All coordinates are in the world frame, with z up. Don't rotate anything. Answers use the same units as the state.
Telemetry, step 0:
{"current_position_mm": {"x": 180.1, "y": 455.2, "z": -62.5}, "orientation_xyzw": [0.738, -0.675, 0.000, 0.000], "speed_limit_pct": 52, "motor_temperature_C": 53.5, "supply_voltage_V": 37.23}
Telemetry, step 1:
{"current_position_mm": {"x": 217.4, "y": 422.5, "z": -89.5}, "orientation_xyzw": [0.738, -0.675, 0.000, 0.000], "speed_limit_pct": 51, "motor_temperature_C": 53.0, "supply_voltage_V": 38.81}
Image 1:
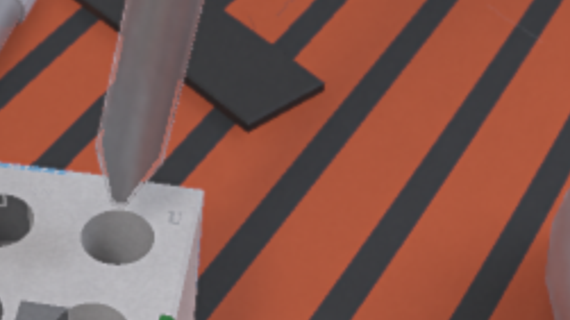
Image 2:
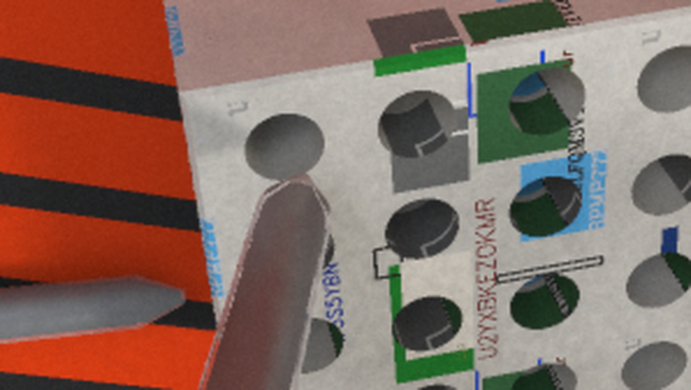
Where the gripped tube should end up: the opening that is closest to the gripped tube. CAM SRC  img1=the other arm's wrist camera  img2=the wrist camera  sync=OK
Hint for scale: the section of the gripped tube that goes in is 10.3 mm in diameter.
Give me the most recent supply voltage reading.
38.81 V
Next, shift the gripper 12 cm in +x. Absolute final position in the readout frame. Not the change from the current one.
{"x": 337.4, "y": 422.5, "z": -89.5}
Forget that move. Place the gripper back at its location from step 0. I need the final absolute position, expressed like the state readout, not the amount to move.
{"x": 180.1, "y": 455.2, "z": -62.5}
